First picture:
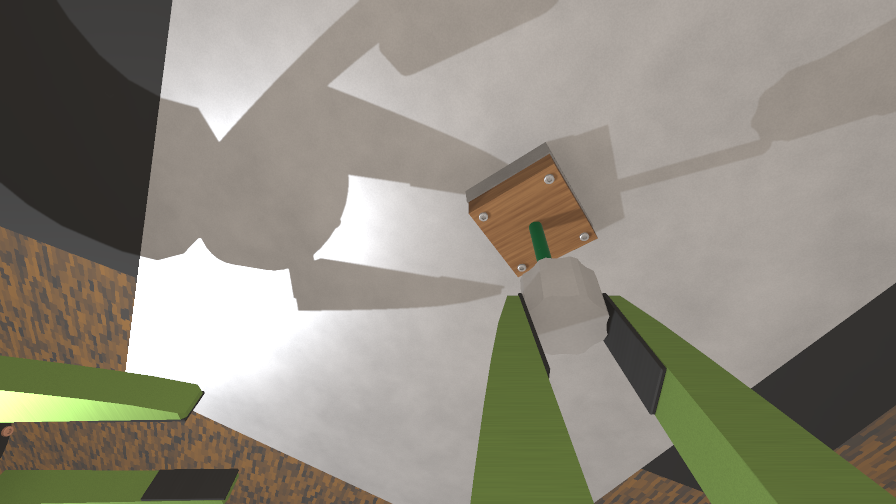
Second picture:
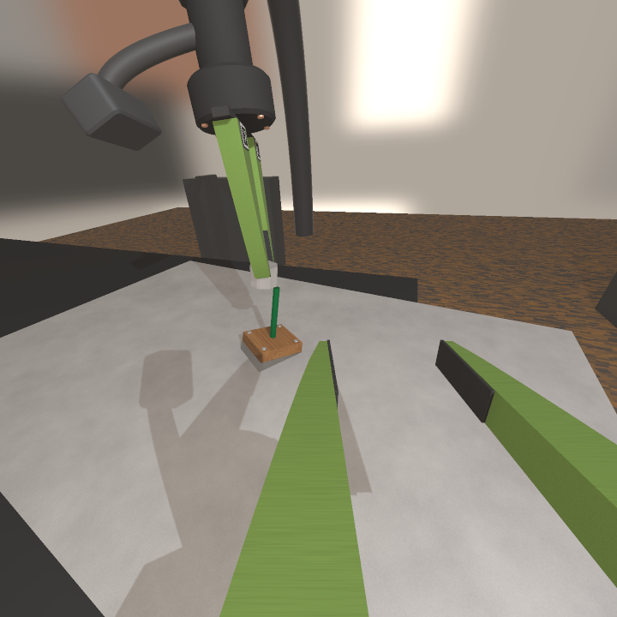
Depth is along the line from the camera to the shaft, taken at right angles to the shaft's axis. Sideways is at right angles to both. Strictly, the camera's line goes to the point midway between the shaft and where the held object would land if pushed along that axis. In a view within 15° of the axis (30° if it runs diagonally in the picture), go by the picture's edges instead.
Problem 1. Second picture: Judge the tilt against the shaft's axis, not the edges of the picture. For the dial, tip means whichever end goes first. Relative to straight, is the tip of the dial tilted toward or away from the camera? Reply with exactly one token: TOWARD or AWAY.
AWAY

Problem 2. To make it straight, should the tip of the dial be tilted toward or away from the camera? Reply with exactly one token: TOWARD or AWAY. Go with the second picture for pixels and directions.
TOWARD

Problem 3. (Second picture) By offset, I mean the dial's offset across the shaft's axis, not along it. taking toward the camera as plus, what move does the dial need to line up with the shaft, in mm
-1.0 mm

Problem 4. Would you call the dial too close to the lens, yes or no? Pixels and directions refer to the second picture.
Yes

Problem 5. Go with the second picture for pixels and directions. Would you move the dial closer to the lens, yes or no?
No

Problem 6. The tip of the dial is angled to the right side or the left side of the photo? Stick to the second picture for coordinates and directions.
It is angled to the right side.

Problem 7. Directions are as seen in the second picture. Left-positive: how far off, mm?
13.6 mm

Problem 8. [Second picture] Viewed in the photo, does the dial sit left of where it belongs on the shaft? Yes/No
Yes

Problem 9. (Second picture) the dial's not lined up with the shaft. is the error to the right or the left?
to the left
